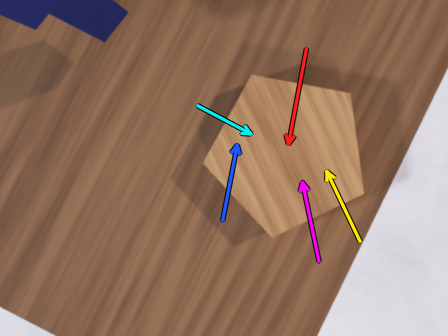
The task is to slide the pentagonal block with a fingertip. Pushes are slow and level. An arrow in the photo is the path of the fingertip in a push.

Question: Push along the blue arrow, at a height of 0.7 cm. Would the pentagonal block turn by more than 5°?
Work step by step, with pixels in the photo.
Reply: The push goes from (222, 220) to (237, 145).
In the photo, it goes mostly up.
The center of mass is at (288, 151).
The push's line passes left of the center of mass.
Pushing up, left of the center of mass, turns it clockwise.
Answer: Yes
